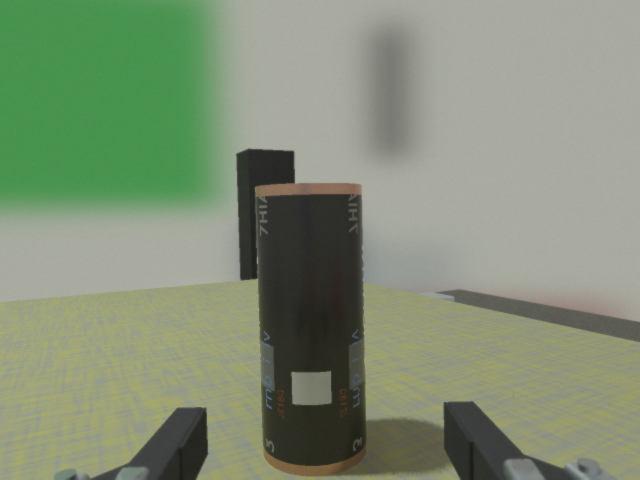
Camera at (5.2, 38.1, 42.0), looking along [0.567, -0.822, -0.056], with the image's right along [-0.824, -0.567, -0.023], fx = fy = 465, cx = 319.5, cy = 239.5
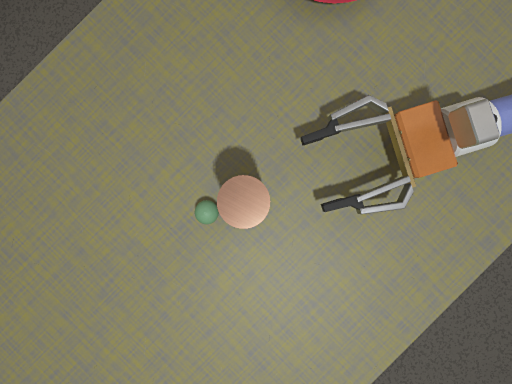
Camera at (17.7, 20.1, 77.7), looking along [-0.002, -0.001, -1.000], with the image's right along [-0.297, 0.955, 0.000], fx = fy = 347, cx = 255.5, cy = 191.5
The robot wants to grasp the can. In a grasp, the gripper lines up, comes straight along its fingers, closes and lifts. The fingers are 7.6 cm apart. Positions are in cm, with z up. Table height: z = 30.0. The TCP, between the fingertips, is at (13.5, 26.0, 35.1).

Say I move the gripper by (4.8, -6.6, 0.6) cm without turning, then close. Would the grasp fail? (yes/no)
no

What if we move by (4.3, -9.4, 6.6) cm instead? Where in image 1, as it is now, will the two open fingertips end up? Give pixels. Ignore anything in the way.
(282, 220) and (424, 217)

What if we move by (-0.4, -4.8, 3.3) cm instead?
(303, 303) and (494, 299)

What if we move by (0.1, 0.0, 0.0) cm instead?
(206, 430) and (442, 424)

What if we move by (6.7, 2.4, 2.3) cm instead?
(24, 349) and (236, 345)

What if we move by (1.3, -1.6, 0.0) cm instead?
(217, 404) and (425, 400)

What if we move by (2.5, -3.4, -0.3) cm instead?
(229, 388) and (413, 384)

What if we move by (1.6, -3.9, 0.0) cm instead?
(253, 383) and (439, 379)
